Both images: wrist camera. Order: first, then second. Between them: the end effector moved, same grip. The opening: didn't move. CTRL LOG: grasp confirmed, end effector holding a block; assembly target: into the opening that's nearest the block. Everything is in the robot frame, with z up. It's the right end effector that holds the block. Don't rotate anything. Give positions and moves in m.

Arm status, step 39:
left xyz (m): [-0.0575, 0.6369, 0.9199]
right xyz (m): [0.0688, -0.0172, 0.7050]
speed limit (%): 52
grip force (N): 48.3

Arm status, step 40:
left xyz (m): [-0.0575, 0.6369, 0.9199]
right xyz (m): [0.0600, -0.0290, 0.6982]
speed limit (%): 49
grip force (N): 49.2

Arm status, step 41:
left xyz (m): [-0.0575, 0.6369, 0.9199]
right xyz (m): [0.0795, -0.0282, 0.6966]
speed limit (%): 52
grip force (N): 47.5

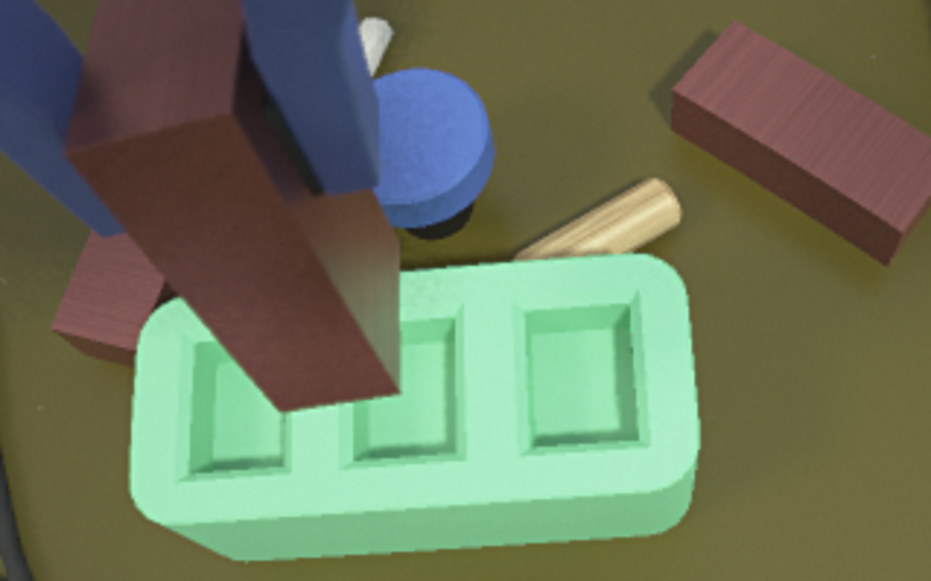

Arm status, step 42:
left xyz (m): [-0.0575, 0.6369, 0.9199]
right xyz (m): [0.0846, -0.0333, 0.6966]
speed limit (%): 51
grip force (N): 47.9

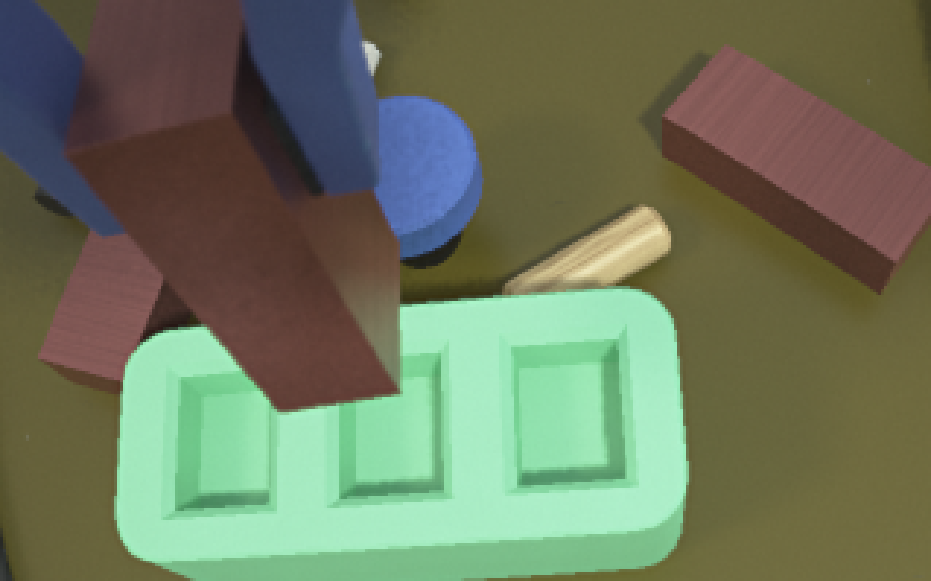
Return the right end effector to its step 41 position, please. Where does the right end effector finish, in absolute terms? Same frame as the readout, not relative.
[0.0795, -0.0282, 0.6966]

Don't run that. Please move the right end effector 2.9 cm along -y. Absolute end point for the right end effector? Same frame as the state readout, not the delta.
[0.0846, -0.0623, 0.6966]
